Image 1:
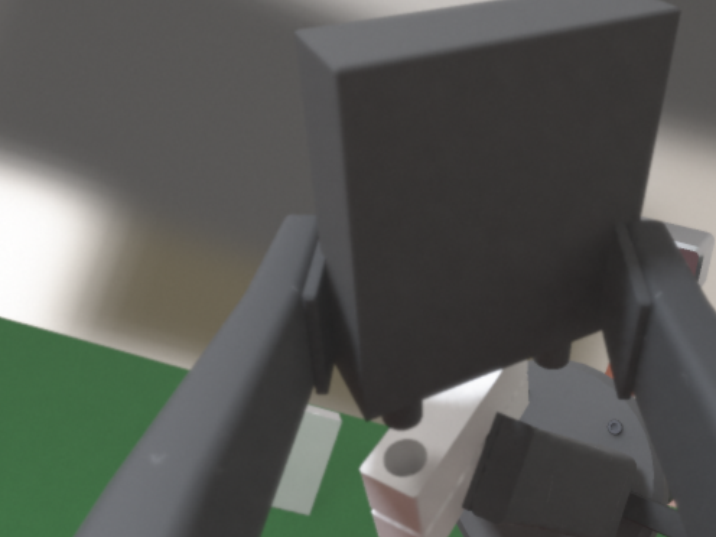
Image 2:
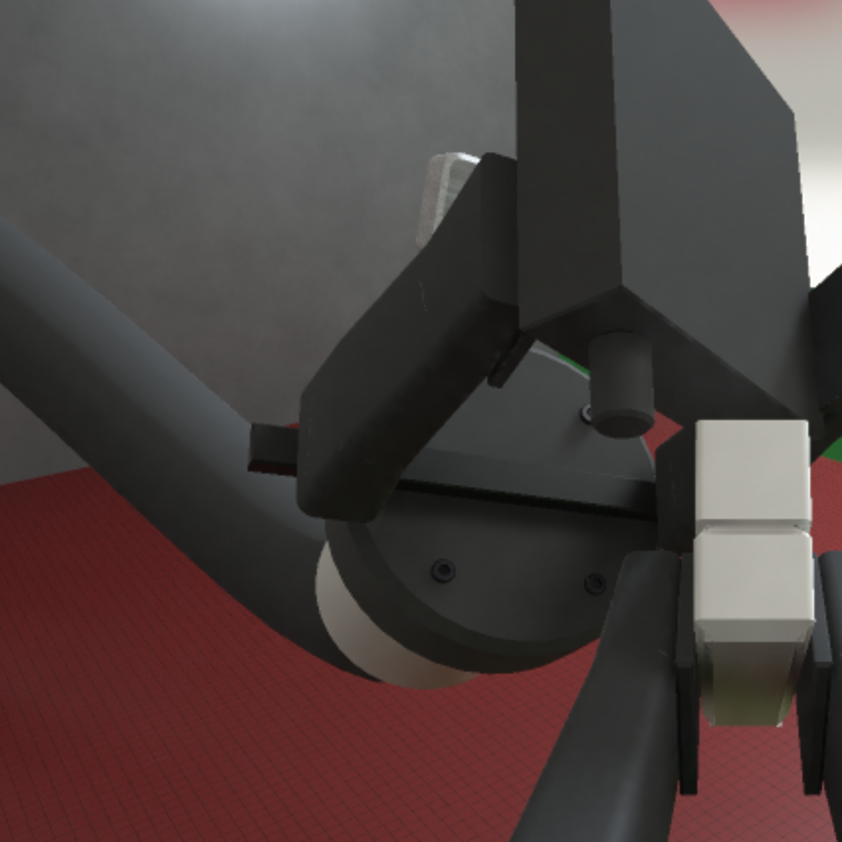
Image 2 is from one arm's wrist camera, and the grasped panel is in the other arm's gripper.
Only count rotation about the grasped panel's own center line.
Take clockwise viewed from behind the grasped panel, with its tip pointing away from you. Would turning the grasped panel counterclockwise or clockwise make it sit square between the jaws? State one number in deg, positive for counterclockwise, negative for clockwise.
-29
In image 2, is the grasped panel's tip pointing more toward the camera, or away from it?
Toward
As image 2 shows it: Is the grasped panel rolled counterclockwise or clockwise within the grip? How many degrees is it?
Clockwise, 29°
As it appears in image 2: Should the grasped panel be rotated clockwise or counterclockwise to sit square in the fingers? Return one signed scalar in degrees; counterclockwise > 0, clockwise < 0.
29
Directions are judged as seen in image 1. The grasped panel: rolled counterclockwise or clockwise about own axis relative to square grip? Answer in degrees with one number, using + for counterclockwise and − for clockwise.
29
